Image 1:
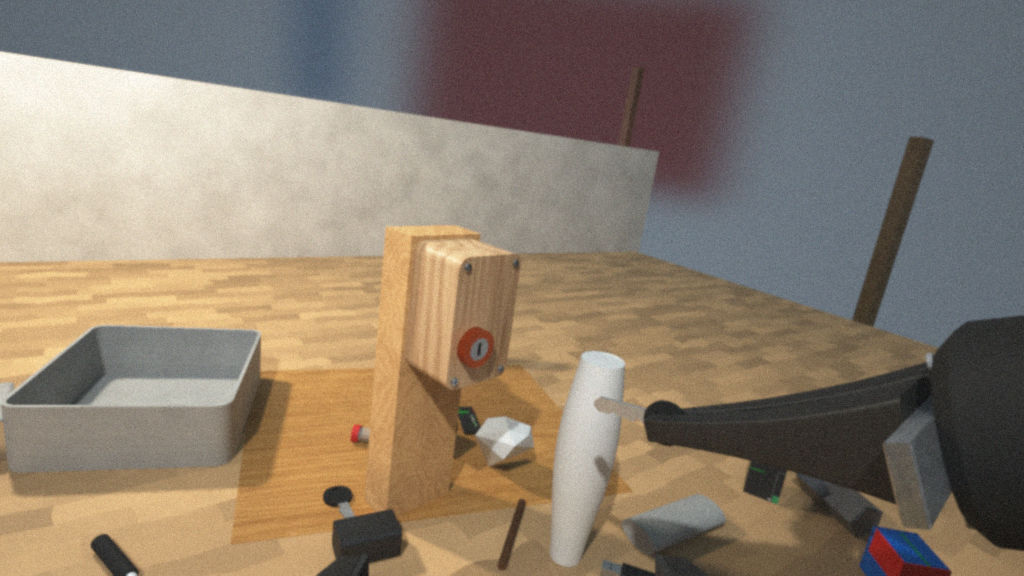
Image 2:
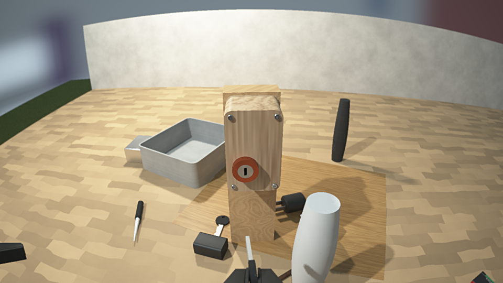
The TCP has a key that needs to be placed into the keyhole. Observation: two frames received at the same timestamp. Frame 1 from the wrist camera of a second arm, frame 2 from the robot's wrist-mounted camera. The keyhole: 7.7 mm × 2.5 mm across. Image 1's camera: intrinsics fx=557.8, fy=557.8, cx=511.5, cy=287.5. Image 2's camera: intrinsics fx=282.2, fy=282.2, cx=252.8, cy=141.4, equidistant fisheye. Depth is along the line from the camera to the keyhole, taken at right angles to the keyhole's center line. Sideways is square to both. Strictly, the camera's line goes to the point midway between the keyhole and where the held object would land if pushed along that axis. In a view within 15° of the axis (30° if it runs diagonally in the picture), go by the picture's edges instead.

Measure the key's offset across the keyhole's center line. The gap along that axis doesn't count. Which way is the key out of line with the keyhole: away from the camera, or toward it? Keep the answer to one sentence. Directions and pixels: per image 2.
It is out of line toward the camera.
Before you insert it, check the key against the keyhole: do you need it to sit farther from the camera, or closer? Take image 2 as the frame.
Farther
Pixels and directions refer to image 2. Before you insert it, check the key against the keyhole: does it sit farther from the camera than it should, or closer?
Closer
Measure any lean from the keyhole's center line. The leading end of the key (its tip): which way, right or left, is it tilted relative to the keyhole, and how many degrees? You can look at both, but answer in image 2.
Left, 4°
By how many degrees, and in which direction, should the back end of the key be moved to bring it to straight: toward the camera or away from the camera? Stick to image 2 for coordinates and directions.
9°, away from the camera
